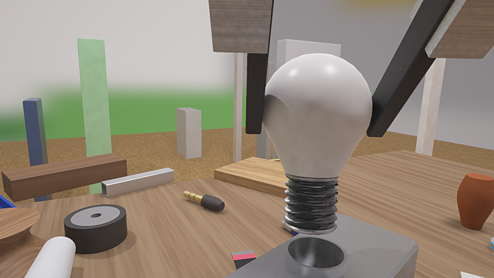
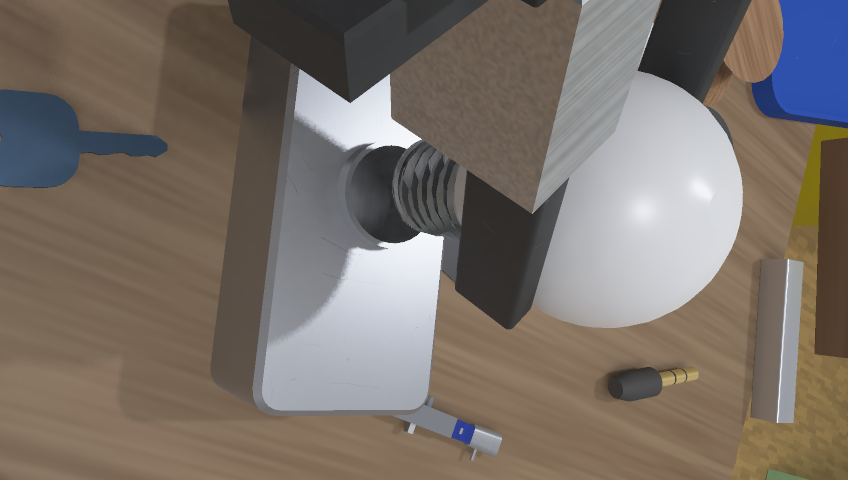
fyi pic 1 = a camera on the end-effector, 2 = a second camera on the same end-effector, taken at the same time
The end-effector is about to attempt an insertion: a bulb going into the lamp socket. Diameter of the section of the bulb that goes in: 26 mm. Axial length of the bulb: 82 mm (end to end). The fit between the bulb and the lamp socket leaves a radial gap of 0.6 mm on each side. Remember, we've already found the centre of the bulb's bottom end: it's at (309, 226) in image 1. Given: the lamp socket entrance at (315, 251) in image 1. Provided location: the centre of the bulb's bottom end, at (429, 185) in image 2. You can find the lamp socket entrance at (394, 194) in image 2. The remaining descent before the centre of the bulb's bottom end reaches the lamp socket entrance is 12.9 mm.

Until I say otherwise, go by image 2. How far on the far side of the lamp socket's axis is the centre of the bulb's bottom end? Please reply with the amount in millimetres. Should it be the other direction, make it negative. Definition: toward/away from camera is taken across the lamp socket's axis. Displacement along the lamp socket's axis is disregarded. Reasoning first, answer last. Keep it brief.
Image 2: leading end at (429, 185), lamp socket at (394, 194)
Image 1: leading end at (309, 226), lamp socket at (315, 251)
Let g be the gap along the axis, d the offset away from image 2's camera, and s the offset downward in image 2
s ≈ -1.1 mm
In image 2 it looks 9.7 mm out along the axis: 0.51 g + 0.86 d = 9.7
In image 1 it looks 11.1 mm out along the axis: 0.86 g + 0.12 d + 0.49 s = 11.1
Solving: g = 13.0 mm, d = 3.5 mm
Final answer: 3.5
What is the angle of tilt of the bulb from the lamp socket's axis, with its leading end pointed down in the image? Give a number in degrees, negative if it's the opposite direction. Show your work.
Leading end at (429, 185)
50 mm back along its center line: (576, 197)
If it were straight, that would be at (563, 167)
The difference has a component of 31.9 px down in the image
At about 4.87 px/mm, that's 31.9 / 4.87 = 6.6 mm
Its rear end leans asin(6.6 / 50) = 8° that way, so its leading end points up in the image
Final answer: -8
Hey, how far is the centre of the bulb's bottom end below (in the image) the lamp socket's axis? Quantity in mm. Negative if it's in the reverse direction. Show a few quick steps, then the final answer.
Leading end at (429, 185), lamp socket at (394, 194)
Gap along the axis ≈ 12.9 mm
Pushed straight in, it lands at (404, 189)
Its miss has a component of 3.8 px up in the image
Scale that way ≈ 3.61 px/mm
Offset = 3.8 / 3.61 = 1.1 mm
Final answer: -1.1
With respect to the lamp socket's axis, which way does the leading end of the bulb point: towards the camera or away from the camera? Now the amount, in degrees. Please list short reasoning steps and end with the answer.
Leading end at (429, 185)
50 mm back along its center line: (576, 197)
If it were straight, that would be at (563, 167)
The difference has a component of 10.9 px away from the camera
At about 3.54 px/mm, that's 10.9 / 3.54 = 3.1 mm
Its rear end leans asin(3.1 / 50) = 4° that way, so its leading end points towards the camera
Final answer: 4 deg towards
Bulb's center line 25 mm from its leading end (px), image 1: (311, 175)
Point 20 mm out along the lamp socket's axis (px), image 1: (318, 213)
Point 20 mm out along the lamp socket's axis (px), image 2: (433, 189)
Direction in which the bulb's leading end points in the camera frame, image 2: [-0.60, -0.11, 0.79]
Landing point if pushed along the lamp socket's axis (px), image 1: (307, 250)
